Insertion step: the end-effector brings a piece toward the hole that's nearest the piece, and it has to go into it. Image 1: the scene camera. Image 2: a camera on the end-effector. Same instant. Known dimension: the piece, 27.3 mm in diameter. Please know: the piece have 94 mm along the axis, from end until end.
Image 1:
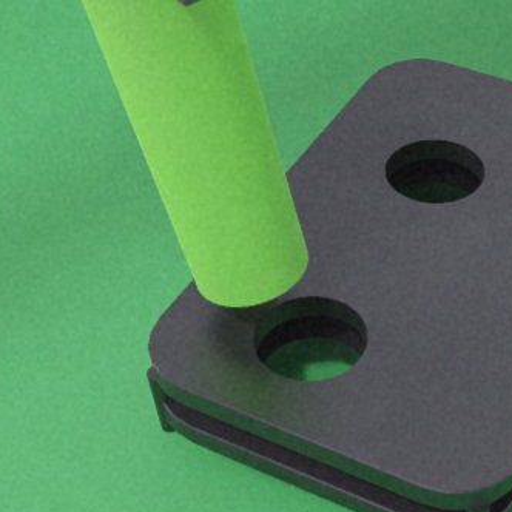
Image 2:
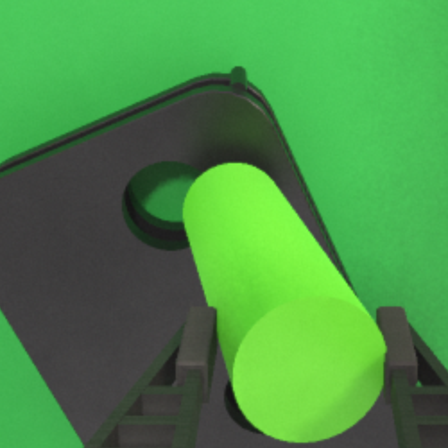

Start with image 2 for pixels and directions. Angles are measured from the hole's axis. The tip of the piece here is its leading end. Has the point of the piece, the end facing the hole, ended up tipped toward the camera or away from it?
Away from it
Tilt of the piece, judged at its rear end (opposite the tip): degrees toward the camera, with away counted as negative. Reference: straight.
6°
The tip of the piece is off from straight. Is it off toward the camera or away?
away
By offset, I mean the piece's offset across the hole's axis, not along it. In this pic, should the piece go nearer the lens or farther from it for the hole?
Farther
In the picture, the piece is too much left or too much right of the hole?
Too much right
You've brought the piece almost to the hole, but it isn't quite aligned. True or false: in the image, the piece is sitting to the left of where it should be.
False
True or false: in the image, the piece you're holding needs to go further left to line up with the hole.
True
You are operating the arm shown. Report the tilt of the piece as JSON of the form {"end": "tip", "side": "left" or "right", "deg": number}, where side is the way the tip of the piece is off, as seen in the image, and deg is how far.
{"end": "tip", "side": "left", "deg": 8}
